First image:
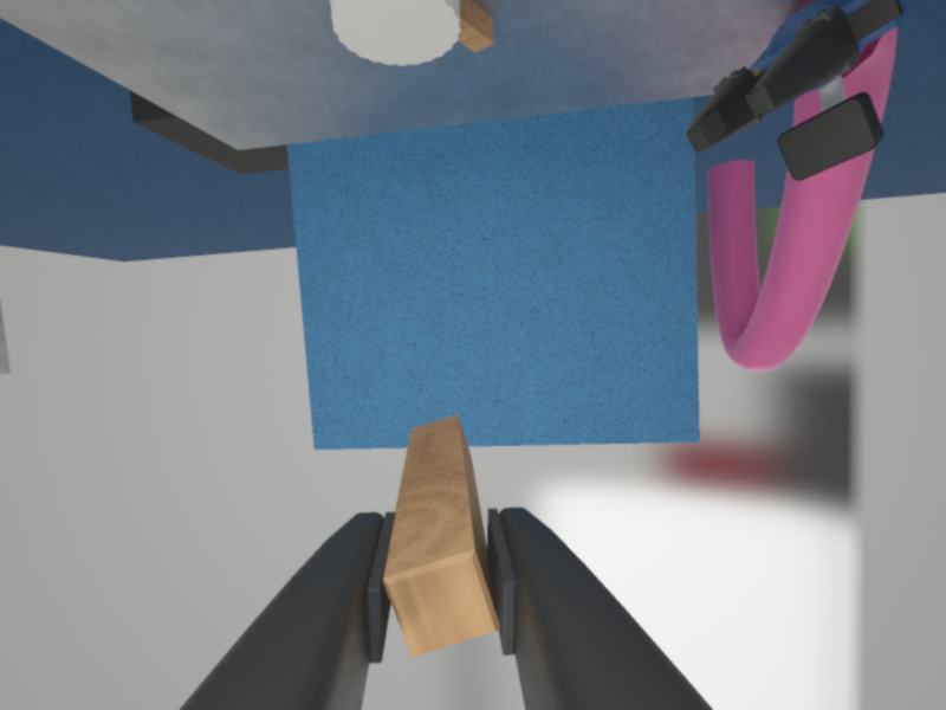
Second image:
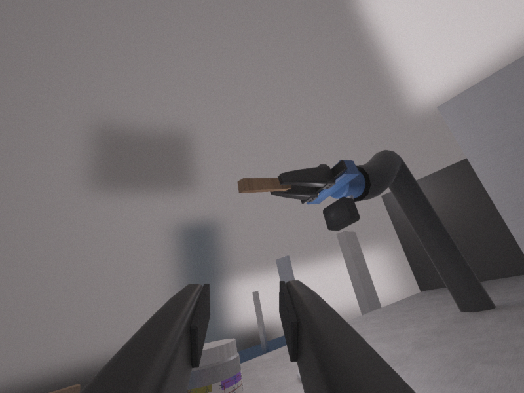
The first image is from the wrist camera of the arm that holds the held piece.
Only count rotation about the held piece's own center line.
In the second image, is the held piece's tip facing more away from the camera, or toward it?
toward
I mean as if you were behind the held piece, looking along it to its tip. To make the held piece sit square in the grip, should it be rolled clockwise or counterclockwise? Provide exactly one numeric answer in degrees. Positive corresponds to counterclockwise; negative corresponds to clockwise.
-17
